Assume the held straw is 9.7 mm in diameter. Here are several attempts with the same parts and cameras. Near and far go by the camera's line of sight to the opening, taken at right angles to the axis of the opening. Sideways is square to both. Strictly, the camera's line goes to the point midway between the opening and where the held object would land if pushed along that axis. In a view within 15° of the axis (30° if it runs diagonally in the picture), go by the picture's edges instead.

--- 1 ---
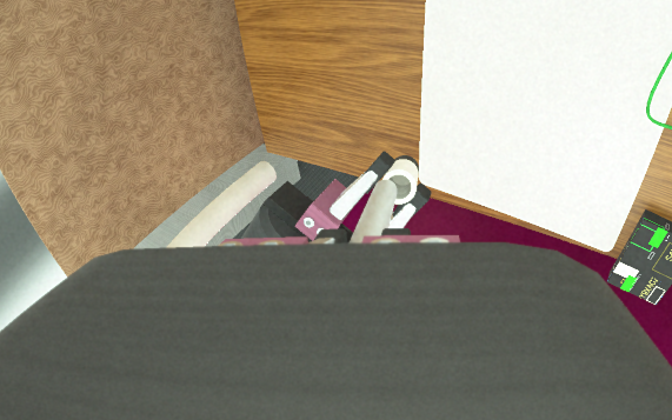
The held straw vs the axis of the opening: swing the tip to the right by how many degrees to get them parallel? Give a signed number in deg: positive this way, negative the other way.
1
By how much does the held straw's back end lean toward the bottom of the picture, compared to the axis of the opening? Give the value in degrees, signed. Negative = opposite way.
2

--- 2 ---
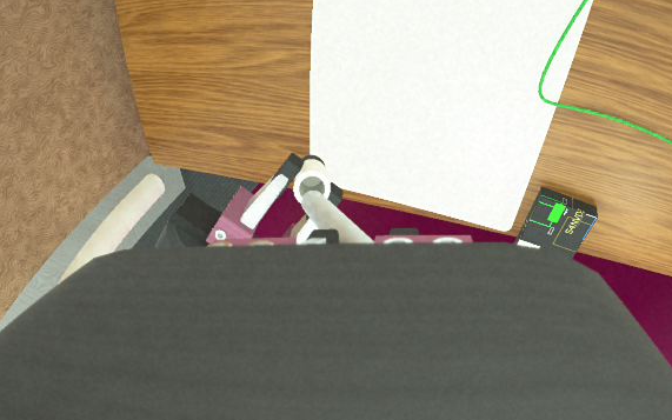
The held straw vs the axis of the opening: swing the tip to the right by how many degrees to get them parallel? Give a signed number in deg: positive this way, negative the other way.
10
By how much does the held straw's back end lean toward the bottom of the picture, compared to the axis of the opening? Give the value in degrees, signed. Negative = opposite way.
-1

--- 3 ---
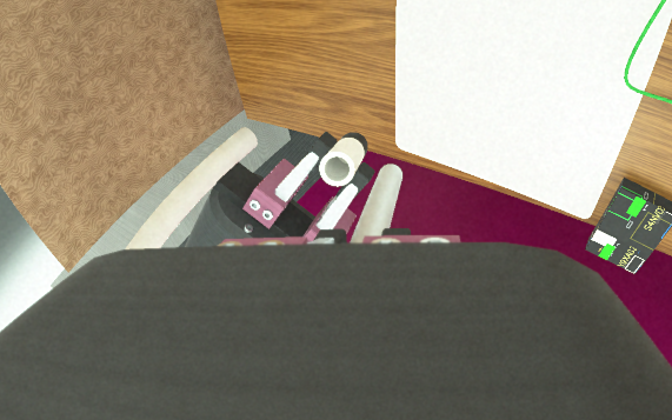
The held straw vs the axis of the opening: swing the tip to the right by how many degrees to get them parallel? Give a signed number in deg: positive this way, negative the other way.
-1
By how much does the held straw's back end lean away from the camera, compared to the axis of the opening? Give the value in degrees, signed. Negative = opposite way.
3

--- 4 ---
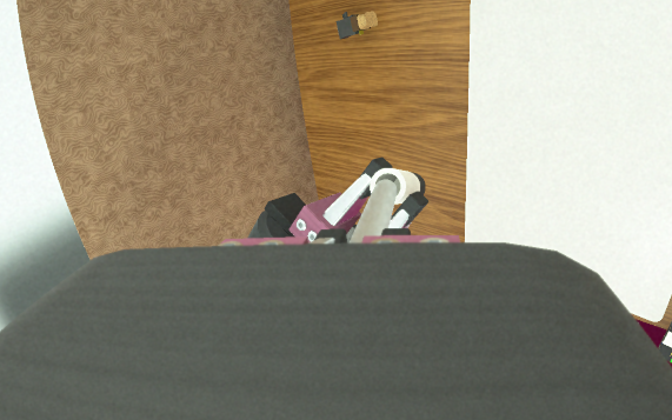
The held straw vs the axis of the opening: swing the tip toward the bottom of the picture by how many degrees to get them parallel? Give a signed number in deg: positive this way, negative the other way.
14
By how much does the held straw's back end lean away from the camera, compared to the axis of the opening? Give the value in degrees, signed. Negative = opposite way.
-11

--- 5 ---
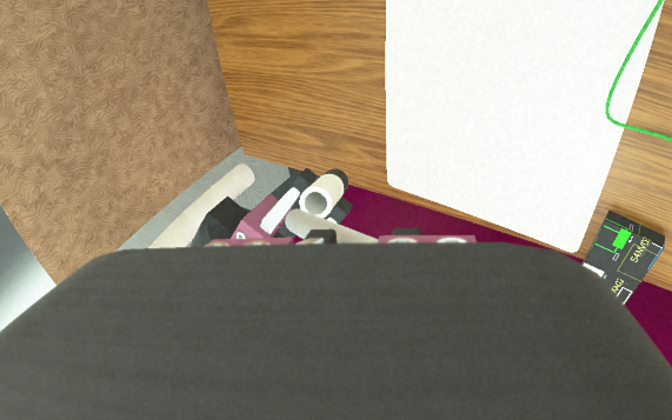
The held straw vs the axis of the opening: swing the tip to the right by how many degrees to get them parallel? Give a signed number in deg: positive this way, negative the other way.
31
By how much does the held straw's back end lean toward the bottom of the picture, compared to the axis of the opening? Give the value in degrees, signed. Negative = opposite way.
-6

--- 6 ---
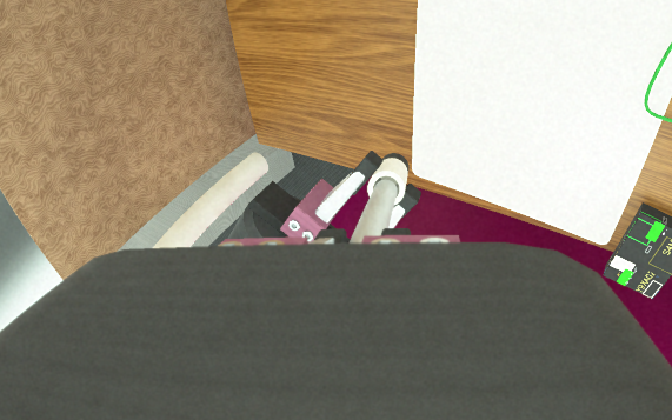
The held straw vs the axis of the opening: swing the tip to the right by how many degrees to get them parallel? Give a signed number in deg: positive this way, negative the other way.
0
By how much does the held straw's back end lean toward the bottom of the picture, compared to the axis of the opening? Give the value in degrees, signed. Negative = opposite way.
0

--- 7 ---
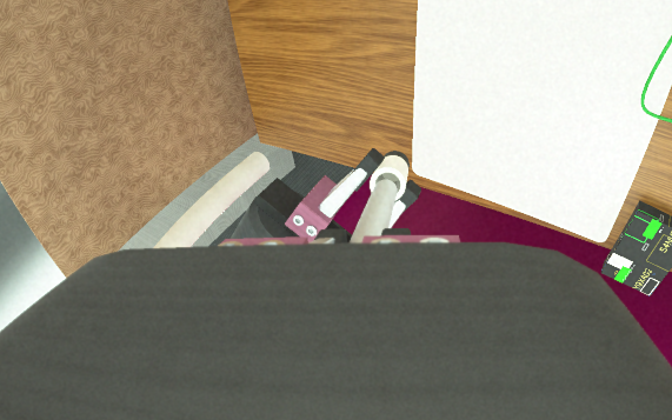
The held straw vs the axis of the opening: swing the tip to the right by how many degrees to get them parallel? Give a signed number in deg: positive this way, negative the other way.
0
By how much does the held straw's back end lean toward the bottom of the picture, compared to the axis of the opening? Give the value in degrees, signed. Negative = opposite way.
0

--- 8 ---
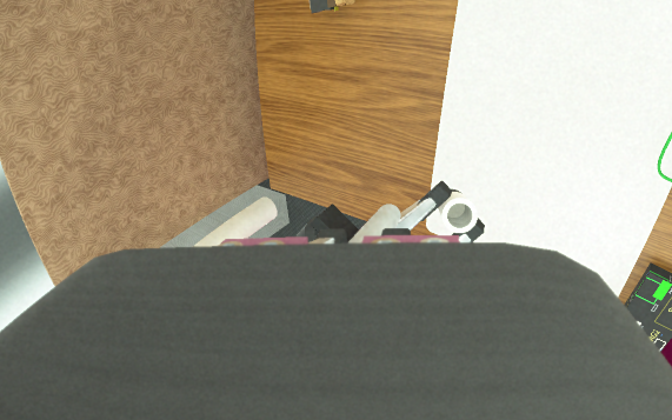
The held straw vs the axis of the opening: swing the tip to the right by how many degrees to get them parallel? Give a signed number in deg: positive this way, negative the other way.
-2
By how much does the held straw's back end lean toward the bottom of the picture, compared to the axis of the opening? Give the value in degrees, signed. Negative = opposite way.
0
